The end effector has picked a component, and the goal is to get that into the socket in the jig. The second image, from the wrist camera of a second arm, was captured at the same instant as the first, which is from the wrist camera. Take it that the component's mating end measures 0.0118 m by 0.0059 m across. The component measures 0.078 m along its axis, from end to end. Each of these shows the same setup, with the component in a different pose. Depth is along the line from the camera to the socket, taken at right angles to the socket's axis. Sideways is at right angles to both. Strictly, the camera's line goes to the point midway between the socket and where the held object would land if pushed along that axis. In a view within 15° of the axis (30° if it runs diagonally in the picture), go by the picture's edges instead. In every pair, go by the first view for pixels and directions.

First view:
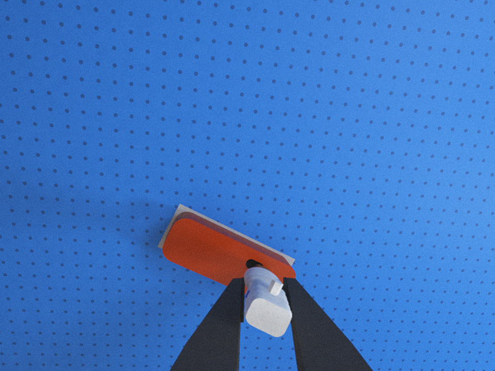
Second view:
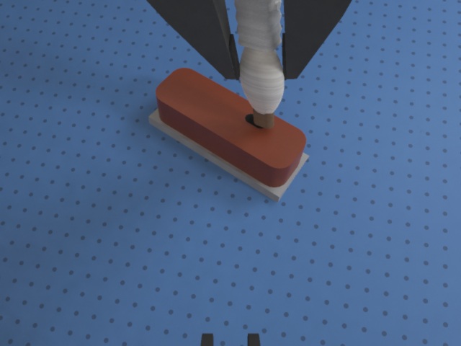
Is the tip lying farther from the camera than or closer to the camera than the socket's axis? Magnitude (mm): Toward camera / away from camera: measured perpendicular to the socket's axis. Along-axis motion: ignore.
4 mm farther
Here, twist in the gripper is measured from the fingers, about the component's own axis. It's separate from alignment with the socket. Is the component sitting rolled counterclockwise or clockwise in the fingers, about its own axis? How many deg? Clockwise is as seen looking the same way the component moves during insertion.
26° clockwise
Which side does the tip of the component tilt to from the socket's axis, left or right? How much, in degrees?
5° right
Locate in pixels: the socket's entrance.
(254, 265)
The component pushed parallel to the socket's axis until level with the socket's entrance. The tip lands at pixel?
(261, 269)

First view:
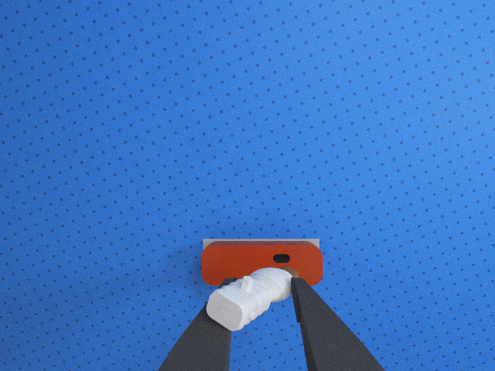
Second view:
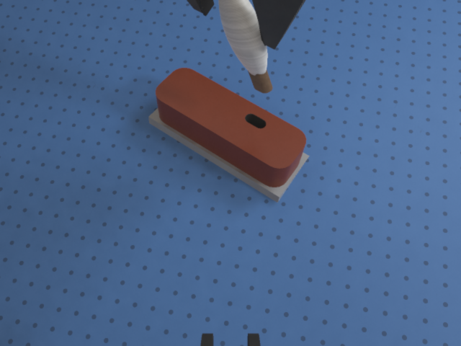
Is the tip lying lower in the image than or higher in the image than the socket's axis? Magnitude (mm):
3 mm lower
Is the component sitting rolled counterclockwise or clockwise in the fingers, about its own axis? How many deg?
20° clockwise
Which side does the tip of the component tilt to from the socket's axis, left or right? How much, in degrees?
28° right
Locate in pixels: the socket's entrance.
(281, 258)
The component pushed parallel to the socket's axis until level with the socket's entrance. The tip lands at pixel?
(285, 262)

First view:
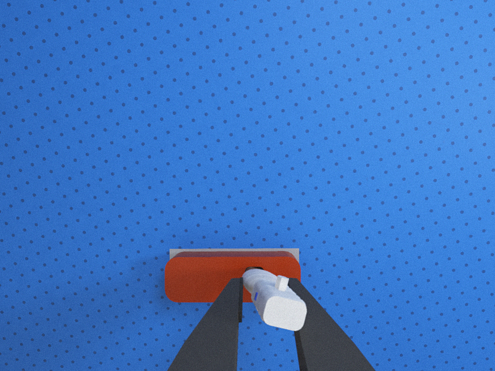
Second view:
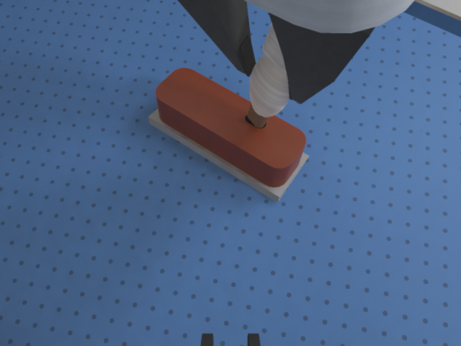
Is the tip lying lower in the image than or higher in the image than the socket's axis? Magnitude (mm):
0 mm
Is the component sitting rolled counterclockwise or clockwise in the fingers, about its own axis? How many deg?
16° clockwise
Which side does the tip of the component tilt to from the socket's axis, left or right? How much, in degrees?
9° left
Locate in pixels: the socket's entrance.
(254, 271)
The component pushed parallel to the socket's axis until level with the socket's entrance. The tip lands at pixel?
(254, 271)

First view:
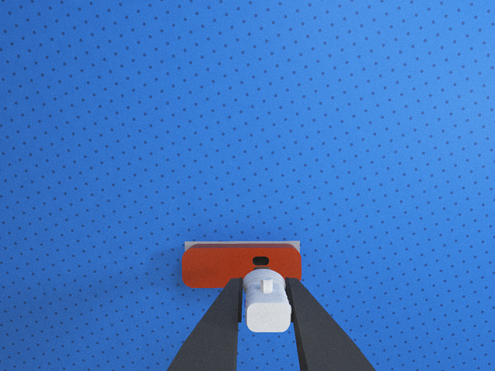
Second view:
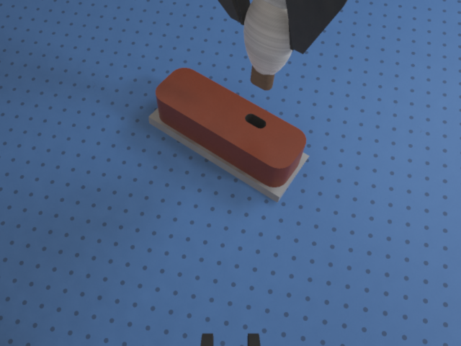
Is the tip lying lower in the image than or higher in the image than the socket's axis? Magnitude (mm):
0 mm
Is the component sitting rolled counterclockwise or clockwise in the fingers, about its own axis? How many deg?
0°
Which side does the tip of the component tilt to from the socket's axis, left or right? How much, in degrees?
0°
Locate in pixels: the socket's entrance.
(260, 260)
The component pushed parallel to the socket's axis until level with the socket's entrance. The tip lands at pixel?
(260, 260)

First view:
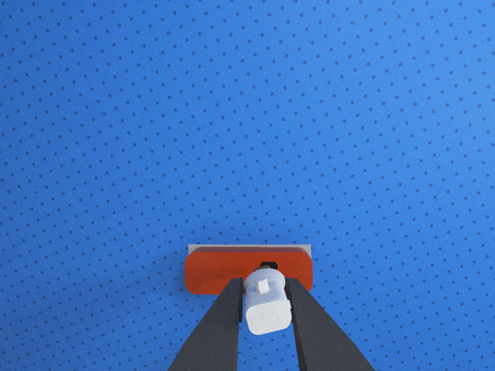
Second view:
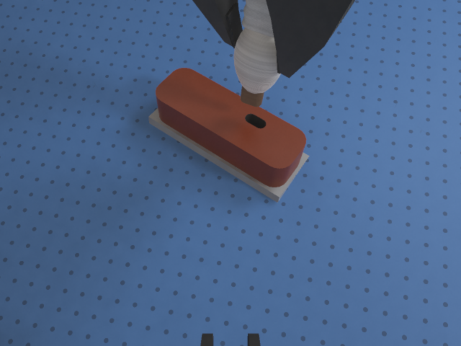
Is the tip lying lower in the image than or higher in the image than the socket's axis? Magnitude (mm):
0 mm
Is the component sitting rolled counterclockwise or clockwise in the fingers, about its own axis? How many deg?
13° counterclockwise
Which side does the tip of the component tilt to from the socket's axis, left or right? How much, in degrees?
2° left
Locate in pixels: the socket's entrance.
(268, 266)
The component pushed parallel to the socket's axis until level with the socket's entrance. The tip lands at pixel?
(262, 265)
